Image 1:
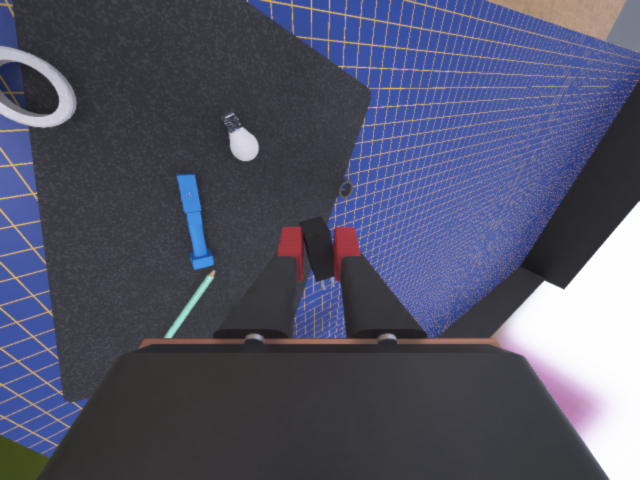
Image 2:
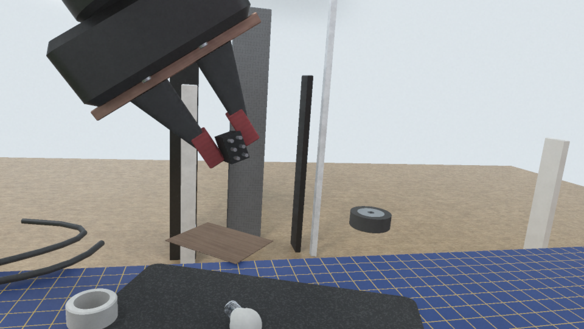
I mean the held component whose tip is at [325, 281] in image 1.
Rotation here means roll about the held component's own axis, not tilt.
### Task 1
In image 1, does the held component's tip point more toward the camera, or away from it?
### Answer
Away
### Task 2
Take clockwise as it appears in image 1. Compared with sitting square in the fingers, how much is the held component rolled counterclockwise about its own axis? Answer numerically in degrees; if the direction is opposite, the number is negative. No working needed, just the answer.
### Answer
13
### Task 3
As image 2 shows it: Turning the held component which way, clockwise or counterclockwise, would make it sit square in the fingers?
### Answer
Counterclockwise
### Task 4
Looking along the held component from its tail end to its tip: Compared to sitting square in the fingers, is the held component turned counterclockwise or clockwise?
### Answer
Counterclockwise
